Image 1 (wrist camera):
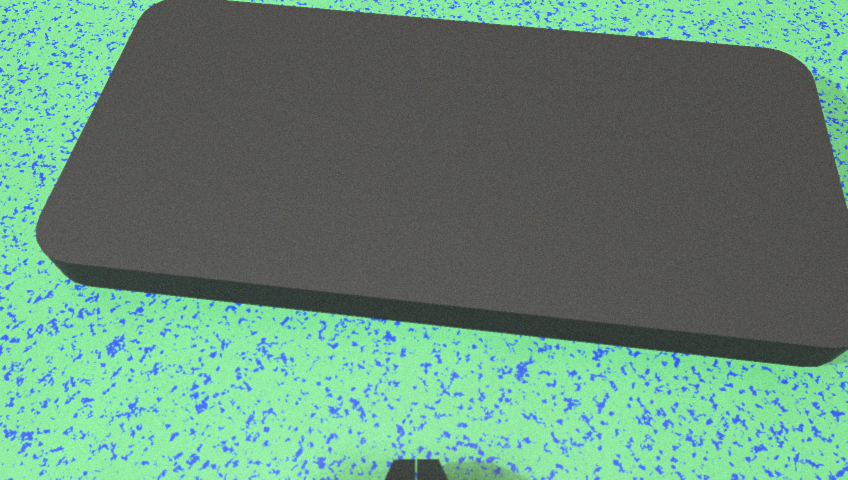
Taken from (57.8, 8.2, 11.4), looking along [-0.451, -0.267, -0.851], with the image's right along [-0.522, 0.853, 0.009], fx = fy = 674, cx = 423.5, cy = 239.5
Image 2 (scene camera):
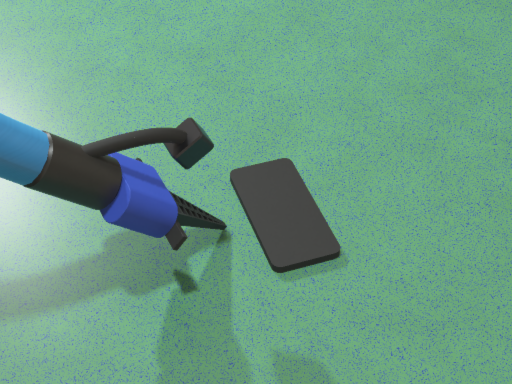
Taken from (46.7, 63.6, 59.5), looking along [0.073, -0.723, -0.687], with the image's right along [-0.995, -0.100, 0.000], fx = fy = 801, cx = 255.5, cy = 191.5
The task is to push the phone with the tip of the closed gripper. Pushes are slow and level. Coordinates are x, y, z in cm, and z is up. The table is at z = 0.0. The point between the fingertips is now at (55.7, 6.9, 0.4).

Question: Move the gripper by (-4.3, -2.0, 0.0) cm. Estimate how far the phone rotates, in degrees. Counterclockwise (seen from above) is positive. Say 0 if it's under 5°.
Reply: 0

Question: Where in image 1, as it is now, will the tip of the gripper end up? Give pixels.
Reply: (447, 224)

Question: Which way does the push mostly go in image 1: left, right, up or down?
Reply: up

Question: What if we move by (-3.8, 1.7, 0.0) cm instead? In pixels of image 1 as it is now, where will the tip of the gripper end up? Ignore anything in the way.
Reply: (610, 335)
